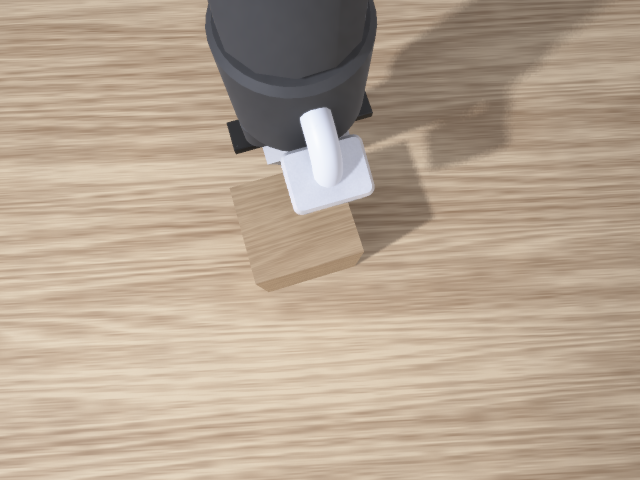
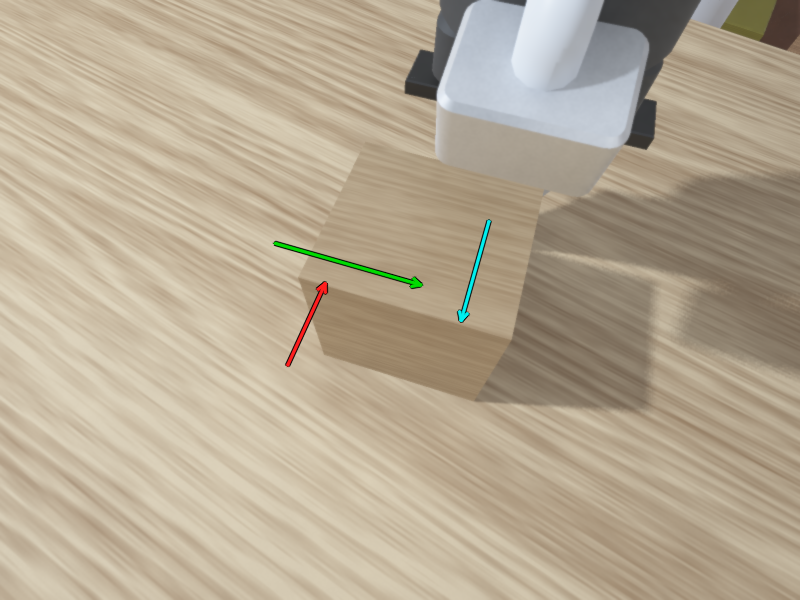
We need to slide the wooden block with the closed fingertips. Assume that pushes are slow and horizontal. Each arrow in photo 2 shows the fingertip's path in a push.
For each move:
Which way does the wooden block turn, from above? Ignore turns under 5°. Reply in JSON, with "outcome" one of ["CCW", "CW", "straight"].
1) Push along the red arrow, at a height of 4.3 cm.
{"outcome": "CW"}
